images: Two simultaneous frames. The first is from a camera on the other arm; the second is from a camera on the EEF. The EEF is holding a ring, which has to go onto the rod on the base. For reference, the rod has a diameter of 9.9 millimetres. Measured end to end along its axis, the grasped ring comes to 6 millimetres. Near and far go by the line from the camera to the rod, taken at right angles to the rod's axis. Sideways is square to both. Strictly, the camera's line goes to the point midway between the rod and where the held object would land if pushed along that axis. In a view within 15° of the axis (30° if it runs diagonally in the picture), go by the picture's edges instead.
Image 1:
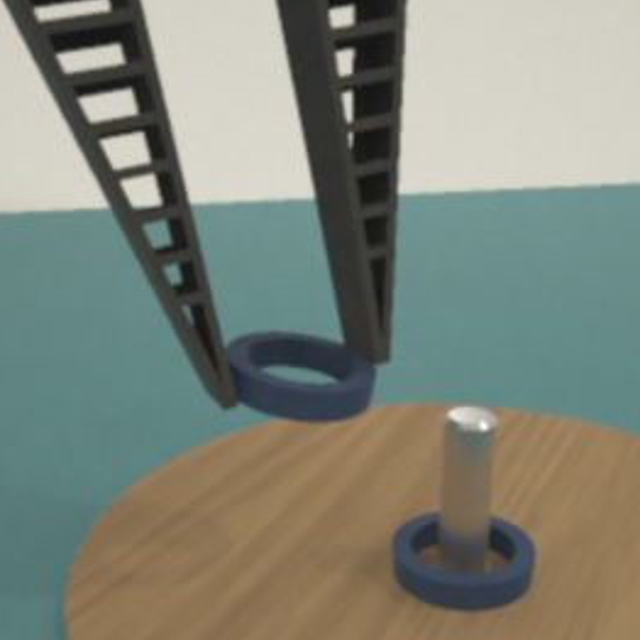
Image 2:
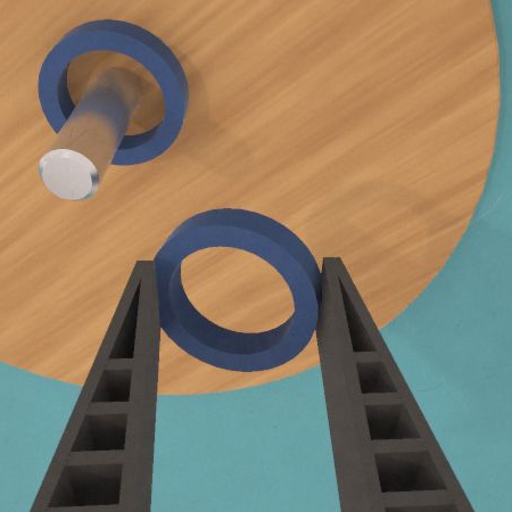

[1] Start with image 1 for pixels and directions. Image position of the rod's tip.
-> (470, 415)

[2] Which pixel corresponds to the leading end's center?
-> (297, 389)

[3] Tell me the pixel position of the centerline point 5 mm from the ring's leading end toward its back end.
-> (300, 364)

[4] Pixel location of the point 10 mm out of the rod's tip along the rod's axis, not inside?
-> (473, 363)

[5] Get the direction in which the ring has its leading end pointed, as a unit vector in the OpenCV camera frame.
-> [-0.16, 0.88, 0.46]

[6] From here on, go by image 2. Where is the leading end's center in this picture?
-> (239, 282)

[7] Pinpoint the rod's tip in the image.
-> (67, 178)

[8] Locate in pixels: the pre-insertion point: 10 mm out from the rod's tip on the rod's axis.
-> (46, 214)

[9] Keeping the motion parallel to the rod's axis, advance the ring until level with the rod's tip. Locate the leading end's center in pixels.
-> (242, 267)

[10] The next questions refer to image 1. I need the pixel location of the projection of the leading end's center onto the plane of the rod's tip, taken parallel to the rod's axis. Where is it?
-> (297, 409)

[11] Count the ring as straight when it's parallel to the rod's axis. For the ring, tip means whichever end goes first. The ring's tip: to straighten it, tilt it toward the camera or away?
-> Toward, by 2.4°.

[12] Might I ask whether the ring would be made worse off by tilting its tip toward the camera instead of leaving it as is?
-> No

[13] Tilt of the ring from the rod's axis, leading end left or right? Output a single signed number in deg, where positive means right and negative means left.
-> -10.5

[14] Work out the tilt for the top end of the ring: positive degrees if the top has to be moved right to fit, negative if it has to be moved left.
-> -10.5°

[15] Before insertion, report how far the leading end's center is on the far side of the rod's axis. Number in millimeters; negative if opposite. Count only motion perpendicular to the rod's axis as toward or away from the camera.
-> 2.1

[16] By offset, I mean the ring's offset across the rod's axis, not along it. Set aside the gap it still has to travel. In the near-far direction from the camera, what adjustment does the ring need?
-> Move it nearer the camera.

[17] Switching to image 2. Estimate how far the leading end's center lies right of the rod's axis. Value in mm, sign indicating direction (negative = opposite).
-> 31.9

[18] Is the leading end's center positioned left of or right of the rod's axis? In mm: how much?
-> right, 31.9 mm
